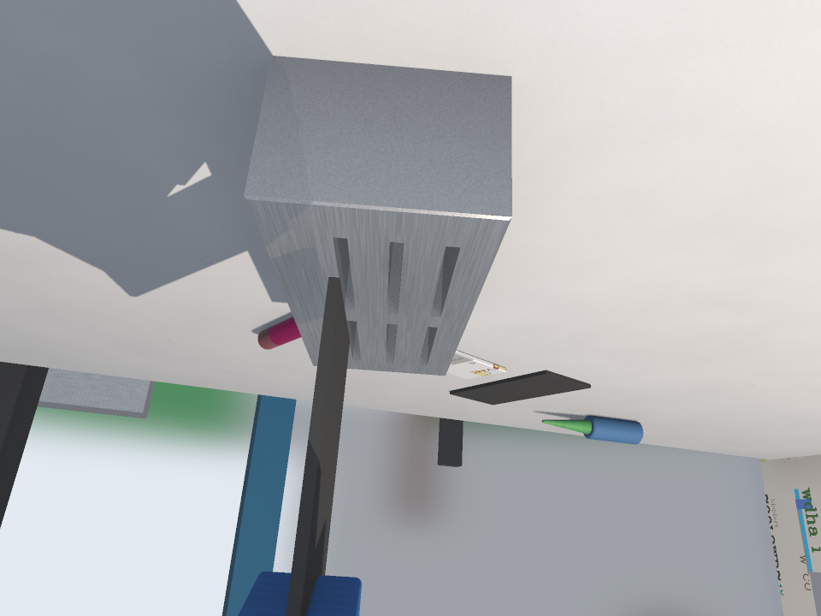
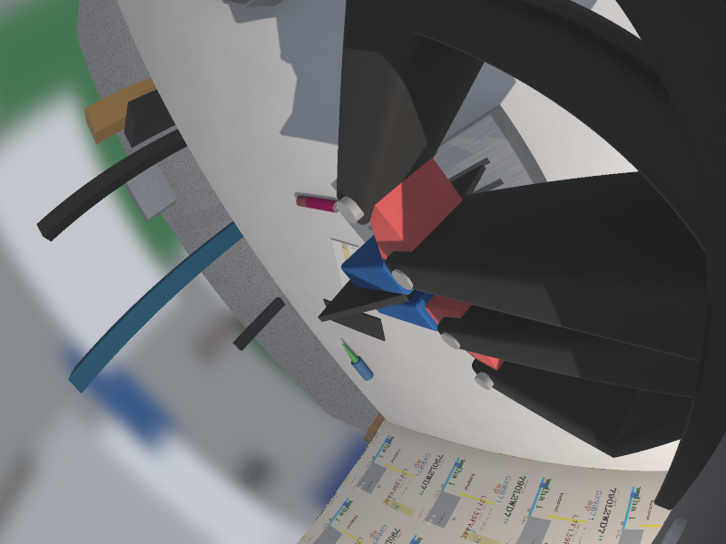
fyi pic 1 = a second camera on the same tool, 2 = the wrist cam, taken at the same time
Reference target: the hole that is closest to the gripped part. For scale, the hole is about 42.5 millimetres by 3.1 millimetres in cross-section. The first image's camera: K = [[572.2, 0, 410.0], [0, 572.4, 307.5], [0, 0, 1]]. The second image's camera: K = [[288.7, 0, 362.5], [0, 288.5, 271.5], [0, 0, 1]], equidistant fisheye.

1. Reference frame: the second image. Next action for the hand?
It's lined up and straight, so slide it straight in.
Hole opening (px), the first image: (345, 279)
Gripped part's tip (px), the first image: (340, 313)
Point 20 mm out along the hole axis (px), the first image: (336, 357)
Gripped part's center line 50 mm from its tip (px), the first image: (315, 536)
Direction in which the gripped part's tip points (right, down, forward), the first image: [0.06, -0.93, 0.37]
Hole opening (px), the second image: (454, 178)
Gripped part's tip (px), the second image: (449, 185)
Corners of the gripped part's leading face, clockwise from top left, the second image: (417, 201), (483, 163), (486, 168), (420, 204)
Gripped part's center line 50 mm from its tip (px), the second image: (406, 242)
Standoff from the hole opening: 9.0 mm
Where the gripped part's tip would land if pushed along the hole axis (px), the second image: (454, 178)
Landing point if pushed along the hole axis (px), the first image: (344, 278)
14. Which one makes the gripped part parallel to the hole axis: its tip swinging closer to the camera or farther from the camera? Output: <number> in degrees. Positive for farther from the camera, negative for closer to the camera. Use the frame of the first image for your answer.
-0.2
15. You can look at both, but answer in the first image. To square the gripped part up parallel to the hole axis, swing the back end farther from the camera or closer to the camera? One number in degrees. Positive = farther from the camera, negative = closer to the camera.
0.2
